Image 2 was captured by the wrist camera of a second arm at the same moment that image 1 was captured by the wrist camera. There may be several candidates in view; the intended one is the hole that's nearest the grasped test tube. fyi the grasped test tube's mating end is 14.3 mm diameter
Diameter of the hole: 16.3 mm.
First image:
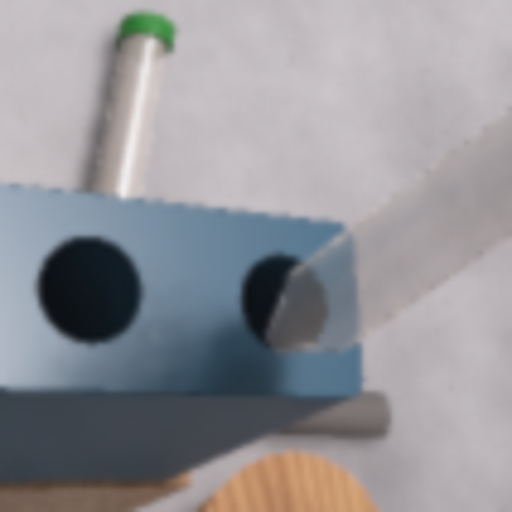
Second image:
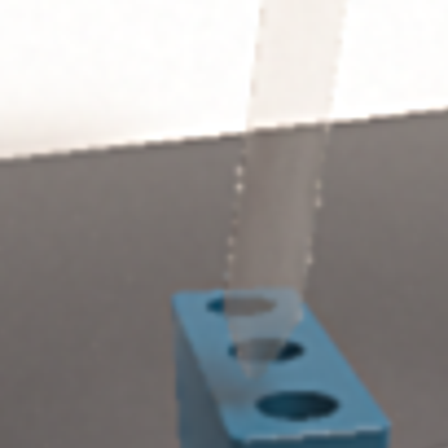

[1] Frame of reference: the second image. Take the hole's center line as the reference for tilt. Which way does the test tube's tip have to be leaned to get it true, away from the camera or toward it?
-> Toward

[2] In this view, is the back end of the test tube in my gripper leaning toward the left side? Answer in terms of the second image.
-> No

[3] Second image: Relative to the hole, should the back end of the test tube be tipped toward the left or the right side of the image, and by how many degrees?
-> Toward the left side, 9 degrees

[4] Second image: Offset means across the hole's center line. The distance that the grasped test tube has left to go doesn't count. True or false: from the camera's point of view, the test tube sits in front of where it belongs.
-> False

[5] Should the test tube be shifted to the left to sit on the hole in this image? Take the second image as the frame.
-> No

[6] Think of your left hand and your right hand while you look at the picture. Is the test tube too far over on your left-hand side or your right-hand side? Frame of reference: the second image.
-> It's too far over on the left-hand side.
